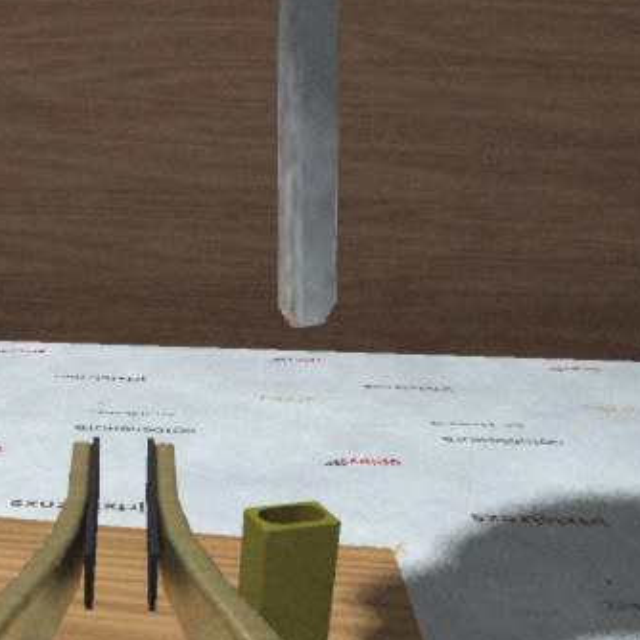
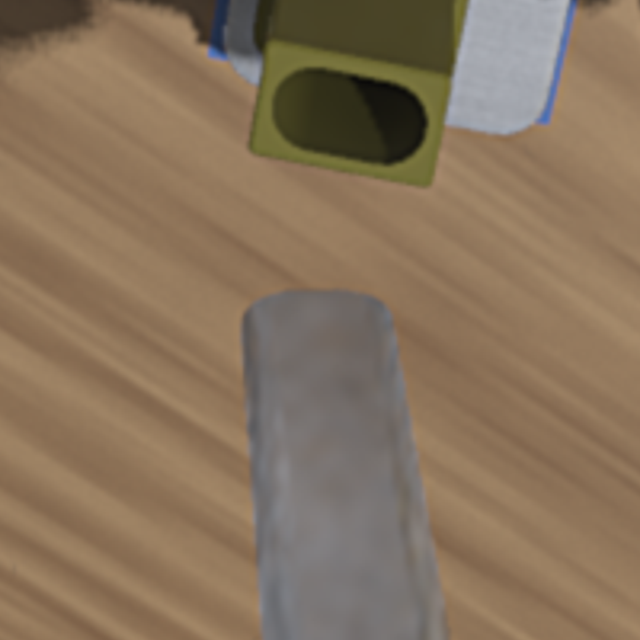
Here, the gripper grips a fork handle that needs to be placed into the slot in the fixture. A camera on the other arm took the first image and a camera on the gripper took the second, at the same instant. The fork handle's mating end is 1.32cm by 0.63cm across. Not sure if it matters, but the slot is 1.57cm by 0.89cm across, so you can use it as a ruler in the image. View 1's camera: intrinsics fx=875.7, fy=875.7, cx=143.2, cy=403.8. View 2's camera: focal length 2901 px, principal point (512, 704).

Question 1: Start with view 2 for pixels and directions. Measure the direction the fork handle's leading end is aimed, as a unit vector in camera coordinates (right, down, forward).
[-0.11, -0.52, 0.85]
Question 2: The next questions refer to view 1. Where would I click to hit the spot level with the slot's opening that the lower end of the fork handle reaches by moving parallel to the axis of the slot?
(290, 509)
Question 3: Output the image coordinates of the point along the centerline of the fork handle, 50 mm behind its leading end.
(308, 73)
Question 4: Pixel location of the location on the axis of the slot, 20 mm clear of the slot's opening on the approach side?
(299, 430)
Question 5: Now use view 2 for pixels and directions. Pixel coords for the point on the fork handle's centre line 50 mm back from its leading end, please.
(349, 588)
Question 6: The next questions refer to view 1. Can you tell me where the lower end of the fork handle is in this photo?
(307, 323)
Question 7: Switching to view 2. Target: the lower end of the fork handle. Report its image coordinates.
(314, 309)
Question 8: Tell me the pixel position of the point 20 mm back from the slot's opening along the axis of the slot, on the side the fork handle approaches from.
(341, 188)
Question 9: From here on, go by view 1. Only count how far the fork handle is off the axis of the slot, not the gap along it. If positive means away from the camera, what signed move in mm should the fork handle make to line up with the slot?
-3 mm
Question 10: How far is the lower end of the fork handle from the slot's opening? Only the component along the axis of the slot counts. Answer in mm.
43 mm
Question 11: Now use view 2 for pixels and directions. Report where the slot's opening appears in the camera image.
(349, 116)
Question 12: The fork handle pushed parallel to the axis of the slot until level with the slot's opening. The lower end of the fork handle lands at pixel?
(336, 138)
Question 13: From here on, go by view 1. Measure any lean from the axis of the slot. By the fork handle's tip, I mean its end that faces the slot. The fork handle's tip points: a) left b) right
b
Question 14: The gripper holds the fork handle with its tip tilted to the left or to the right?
The tip is tilted to the right.
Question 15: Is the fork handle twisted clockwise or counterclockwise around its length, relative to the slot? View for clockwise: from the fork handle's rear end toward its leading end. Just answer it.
counterclockwise
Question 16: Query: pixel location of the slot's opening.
(292, 514)
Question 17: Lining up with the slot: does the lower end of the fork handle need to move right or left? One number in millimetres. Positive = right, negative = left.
0
